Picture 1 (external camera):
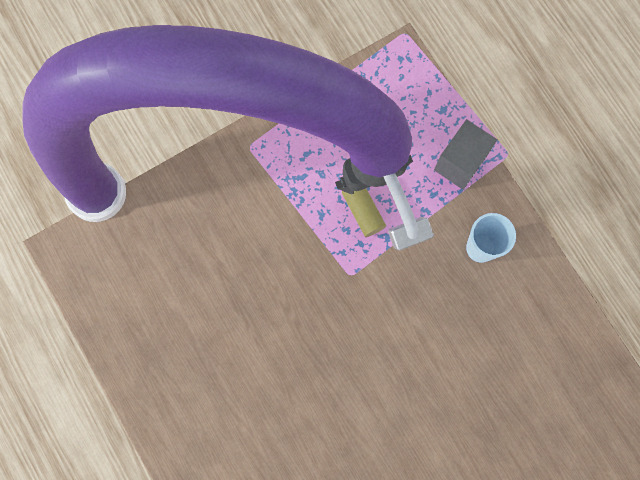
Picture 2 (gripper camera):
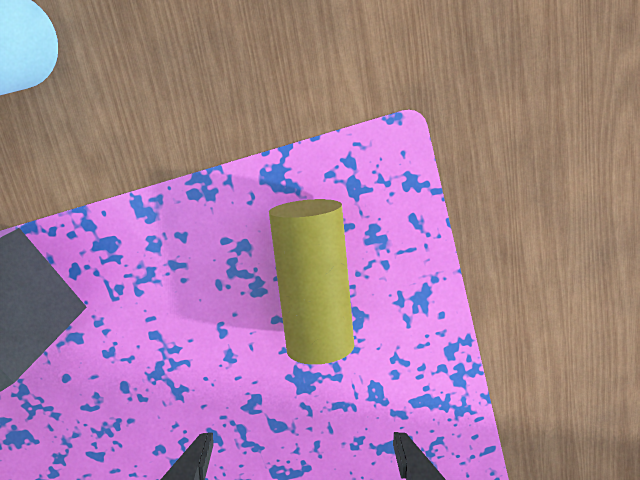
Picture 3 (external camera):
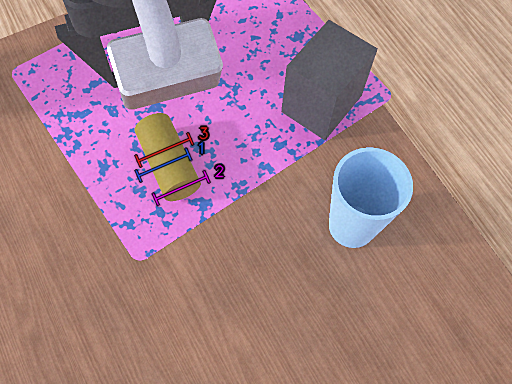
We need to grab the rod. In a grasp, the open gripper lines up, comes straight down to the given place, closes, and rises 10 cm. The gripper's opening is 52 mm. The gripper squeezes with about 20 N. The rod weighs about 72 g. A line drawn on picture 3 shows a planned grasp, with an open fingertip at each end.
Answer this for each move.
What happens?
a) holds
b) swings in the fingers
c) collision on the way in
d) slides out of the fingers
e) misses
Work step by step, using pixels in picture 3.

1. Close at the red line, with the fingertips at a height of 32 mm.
Open fingertips: (138, 160) and (190, 138)
Way in: clear.
The fingers overlap it by 4 mm from their tips.
They meet a corner or a slope.
That's too steep for friction to hold.
Answer: d
